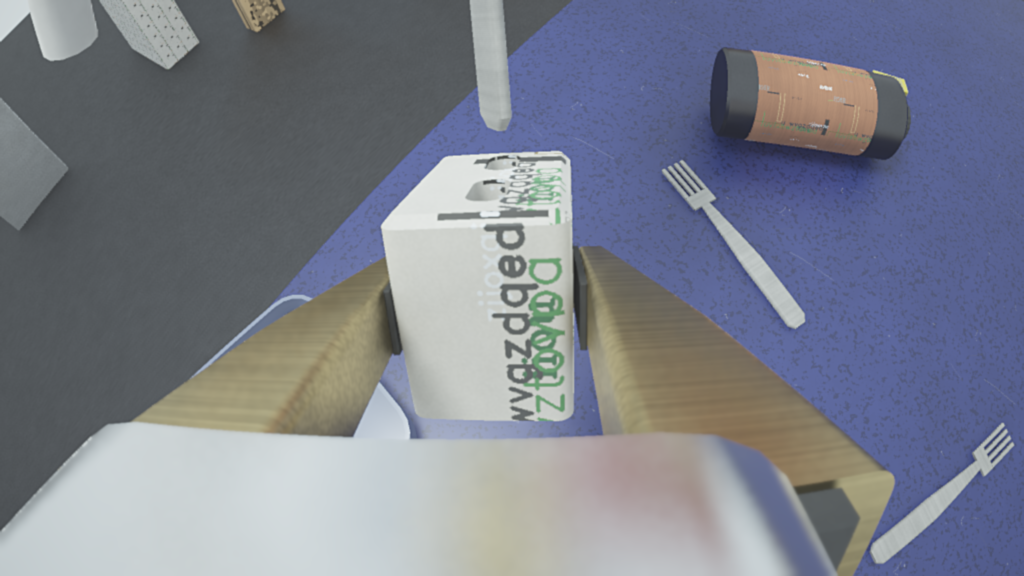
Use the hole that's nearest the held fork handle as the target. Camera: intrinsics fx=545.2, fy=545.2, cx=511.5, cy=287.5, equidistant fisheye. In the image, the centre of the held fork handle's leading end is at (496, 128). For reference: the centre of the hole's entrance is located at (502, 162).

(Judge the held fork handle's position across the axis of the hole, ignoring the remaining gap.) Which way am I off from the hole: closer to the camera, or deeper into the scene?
Deeper into the scene.
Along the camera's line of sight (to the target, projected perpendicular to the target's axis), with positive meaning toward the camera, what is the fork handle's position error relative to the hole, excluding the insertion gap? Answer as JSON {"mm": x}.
{"mm": -7}
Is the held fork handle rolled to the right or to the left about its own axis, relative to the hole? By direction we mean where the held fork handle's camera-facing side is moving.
right
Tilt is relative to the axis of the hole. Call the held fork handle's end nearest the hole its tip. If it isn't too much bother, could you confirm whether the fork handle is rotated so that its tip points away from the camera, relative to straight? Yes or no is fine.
Yes
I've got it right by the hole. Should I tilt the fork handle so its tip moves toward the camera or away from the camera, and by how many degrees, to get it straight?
Tip toward the camera, 4°
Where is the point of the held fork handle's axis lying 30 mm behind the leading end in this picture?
(487, 24)
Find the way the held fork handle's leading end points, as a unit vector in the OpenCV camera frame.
[0.07, 0.87, 0.49]
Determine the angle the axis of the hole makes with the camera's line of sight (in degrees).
78°
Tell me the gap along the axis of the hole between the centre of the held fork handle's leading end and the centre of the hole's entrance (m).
0.009 m
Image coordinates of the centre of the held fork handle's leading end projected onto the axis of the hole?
(500, 131)
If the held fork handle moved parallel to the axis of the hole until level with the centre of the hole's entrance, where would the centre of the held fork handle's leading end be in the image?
(498, 157)
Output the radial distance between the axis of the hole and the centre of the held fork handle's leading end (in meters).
0.007 m
